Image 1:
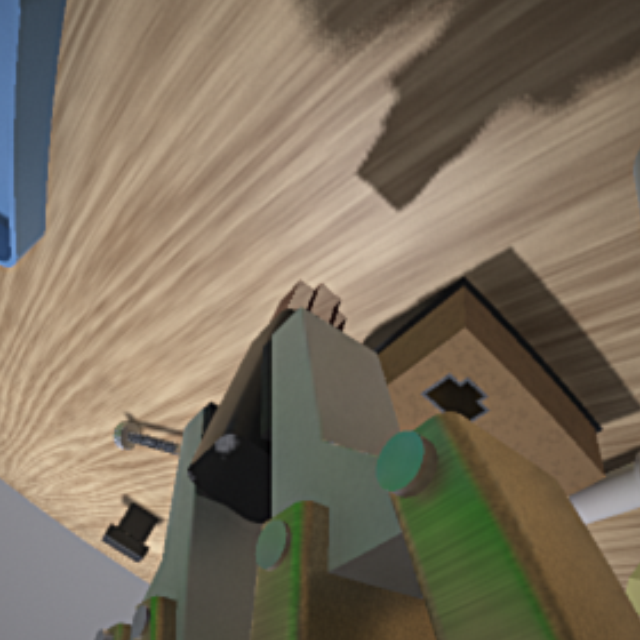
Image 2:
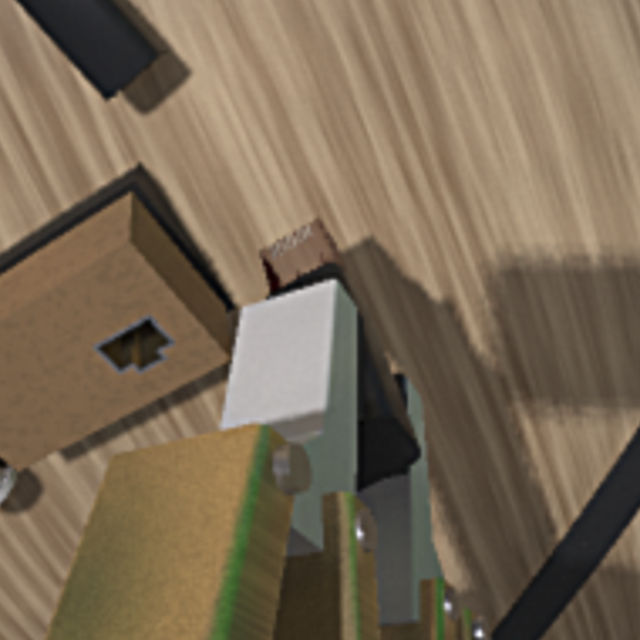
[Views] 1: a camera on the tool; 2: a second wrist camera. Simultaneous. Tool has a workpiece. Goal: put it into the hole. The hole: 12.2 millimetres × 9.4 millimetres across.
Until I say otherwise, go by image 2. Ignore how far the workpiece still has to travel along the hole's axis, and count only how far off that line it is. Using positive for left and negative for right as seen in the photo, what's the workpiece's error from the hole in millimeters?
-31.3 mm

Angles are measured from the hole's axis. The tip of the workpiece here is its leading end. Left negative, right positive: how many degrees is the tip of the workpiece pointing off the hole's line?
-1.8°

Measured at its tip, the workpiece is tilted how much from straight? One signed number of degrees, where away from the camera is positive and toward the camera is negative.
-2.9°

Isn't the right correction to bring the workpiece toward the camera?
No
